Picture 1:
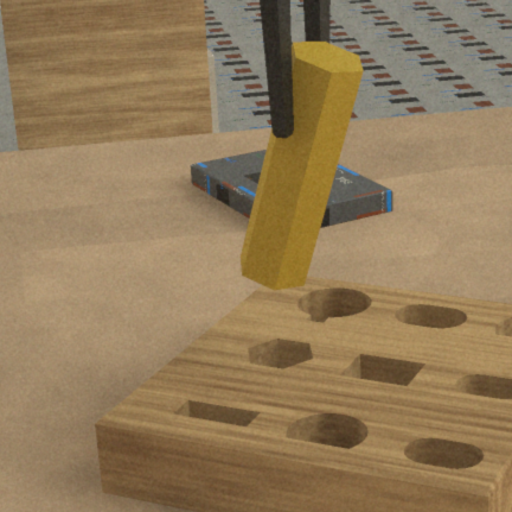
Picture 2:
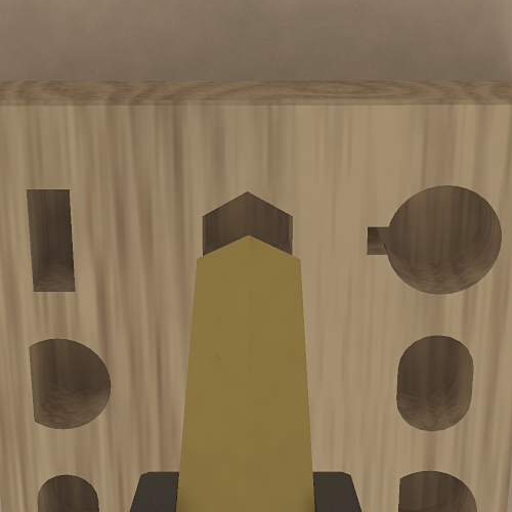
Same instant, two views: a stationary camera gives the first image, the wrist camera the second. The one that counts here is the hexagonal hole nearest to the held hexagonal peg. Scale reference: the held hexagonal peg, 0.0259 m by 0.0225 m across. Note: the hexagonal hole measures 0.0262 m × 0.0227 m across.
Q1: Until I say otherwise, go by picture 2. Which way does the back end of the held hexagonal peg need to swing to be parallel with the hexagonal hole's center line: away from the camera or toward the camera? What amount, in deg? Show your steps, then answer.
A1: If it were straight, the held hexagonal peg would be seen about 22° from end-on
It's seen about 39° from end-on
Its back end leans 39 - 22 = 17° away from the camera, so its tip points toward the camera
Answer: Toward, 17 deg

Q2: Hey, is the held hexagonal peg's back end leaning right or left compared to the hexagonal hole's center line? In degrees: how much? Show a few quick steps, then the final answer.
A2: Tip at (248, 282)
50 mm back along its center line: (246, 460)
If it were straight, that would be at (249, 391)
The difference has a component of 3.5 px left
At about 5.71 px/mm, that's 3.5 / 5.71 = 0.6 mm
Its back end leans asin(0.6 / 50) = 1° that way, so its tip points right
Answer: Left, 1 deg

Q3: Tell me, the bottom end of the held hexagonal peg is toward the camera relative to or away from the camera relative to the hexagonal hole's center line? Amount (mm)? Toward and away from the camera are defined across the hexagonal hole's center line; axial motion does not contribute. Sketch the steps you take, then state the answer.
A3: Picture 2: tip at (248, 282), hexagonal hole at (247, 241)
Picture 1: tip at (272, 271), hexagonal hole at (280, 353)
Let g be the gap along the axis, d the offset away from picture 2's camera, and s the offset to the right in picture 2
s ≈ 0.2 mm
In picture 2 it looks 9.0 mm out along the axis: 0.33 g + 0.94 d = 9.0
In picture 1 it looks 29.1 mm out along the axis: 0.91 g - 0.19 d + 0.38 s = 29.1
Solving: g = 31.6 mm, d = -1.5 mm
Answer: Toward, 1.5 mm
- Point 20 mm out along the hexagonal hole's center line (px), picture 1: (277, 302)
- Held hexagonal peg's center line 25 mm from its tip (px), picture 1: (288, 210)
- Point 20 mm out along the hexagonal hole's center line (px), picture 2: (247, 270)
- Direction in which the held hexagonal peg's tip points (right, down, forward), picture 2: [0.01, -0.57, 0.82]
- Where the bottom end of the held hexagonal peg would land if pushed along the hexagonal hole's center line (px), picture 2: (248, 234)
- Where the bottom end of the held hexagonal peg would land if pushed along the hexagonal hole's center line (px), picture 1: (276, 352)

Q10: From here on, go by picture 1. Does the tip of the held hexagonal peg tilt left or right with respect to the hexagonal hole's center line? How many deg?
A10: Left, 15 deg

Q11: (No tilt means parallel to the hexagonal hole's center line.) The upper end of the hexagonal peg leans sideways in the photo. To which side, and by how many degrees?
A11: Right, 15°

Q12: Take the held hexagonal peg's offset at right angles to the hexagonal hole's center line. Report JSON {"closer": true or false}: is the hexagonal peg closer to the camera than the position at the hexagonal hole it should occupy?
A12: {"closer": false}

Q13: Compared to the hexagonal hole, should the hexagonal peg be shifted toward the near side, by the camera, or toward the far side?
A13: Toward the near side, 0.9 mm.
